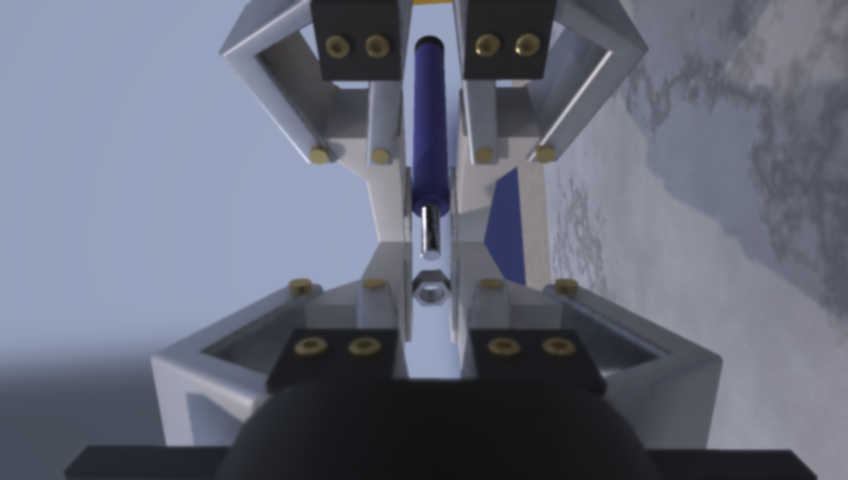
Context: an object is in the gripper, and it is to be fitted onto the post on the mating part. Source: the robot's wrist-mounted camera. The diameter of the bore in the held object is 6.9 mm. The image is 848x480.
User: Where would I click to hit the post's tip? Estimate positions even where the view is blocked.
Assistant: (431, 255)

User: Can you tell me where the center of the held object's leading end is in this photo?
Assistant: (430, 281)

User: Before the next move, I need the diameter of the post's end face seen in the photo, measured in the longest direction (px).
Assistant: 19 px

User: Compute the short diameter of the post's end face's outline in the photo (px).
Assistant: 11 px

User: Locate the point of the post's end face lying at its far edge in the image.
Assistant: (431, 261)

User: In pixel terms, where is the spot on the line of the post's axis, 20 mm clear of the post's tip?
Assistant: (431, 315)

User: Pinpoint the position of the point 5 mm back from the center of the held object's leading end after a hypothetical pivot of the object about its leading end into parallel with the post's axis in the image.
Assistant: (430, 296)

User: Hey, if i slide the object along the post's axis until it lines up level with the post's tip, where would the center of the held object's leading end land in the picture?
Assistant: (430, 249)

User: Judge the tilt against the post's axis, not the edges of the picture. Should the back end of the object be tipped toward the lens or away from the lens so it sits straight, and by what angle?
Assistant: Away from the lens, 13°

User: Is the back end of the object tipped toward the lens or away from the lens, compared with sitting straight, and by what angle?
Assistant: Toward the lens, 13°

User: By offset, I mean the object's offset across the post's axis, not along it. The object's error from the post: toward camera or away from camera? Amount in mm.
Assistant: Toward camera, 3 mm.
